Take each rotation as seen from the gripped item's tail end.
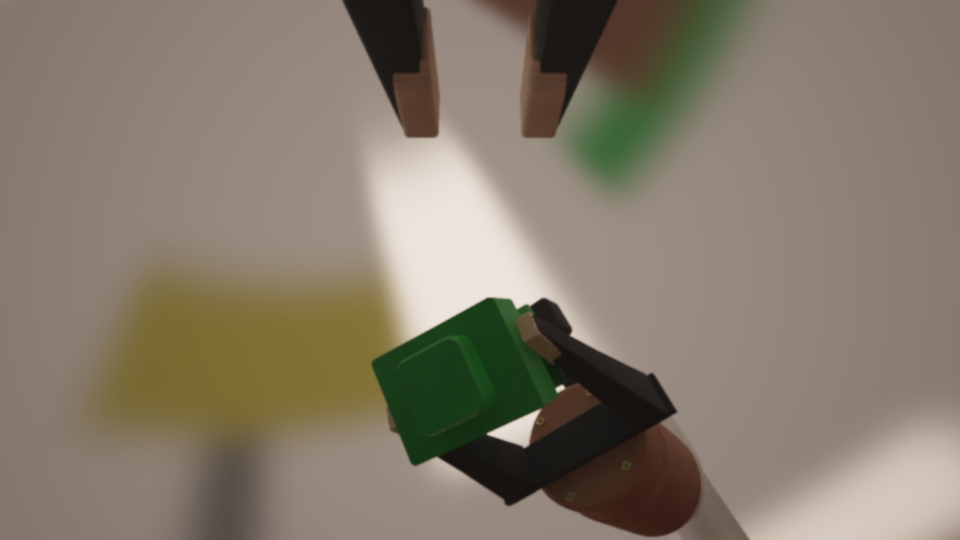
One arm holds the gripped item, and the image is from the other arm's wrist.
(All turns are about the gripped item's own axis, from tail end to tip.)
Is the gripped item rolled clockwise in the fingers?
no
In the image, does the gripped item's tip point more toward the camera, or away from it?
toward
